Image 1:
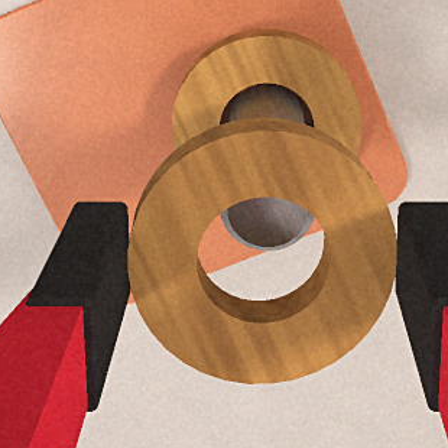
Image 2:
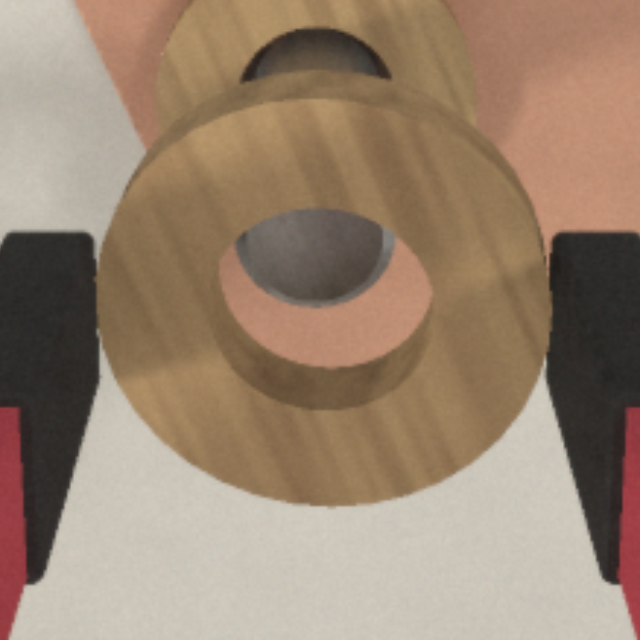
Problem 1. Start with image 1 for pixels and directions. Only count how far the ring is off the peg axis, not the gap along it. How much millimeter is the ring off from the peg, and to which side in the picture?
1.4 mm to the left
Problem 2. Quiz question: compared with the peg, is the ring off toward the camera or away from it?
Away from it
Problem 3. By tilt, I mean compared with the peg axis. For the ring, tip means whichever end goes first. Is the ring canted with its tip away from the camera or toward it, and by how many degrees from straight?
Tip away from the camera, 2.8°
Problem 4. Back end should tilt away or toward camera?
away
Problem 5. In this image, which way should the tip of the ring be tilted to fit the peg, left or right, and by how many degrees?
Right, 4.2 degrees
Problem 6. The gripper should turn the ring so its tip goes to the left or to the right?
So the tip goes to the right.
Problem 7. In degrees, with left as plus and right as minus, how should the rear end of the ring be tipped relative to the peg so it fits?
+4.2°
